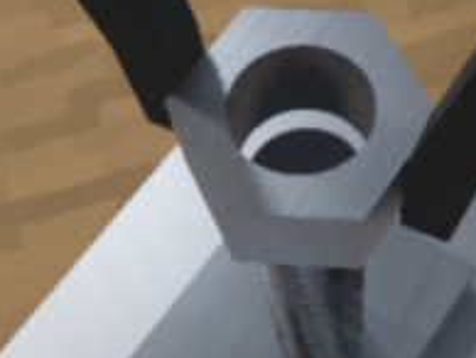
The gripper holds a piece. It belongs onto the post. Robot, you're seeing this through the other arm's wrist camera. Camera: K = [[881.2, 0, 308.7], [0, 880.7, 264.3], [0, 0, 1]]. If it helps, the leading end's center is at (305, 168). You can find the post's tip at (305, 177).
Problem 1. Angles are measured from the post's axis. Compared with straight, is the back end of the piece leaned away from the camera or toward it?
Toward the camera
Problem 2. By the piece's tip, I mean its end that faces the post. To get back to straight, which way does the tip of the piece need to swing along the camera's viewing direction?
Toward the camera
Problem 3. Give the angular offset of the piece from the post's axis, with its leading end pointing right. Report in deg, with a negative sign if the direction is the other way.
-1
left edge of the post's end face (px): (247, 183)
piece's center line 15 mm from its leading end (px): (301, 125)
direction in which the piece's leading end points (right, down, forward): [0.03, 0.37, 0.93]
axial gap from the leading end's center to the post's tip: 3.5 mm
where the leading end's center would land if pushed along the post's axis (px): (305, 177)
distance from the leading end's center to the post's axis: 0.1 mm
